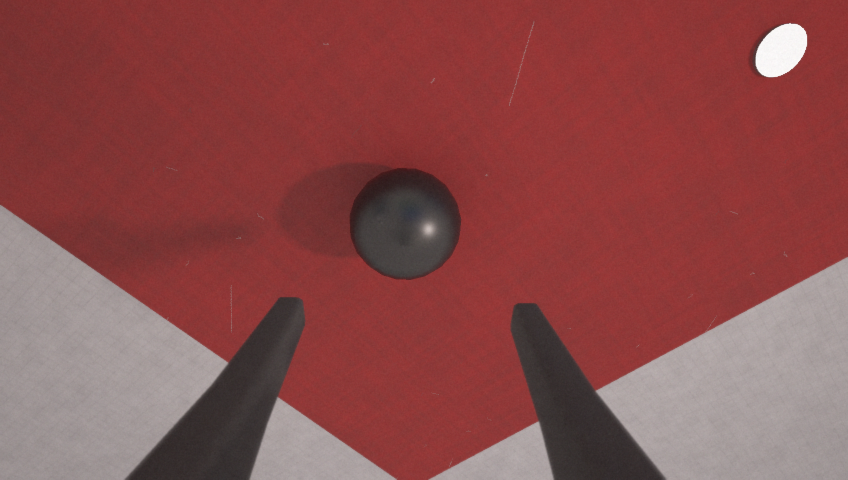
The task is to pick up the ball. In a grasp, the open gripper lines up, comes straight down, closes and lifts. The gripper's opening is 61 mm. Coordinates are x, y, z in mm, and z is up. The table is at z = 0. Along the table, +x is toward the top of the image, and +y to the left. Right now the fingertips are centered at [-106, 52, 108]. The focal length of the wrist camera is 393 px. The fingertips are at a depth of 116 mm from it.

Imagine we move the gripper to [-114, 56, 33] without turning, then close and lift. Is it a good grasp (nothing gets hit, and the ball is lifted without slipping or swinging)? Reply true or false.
true
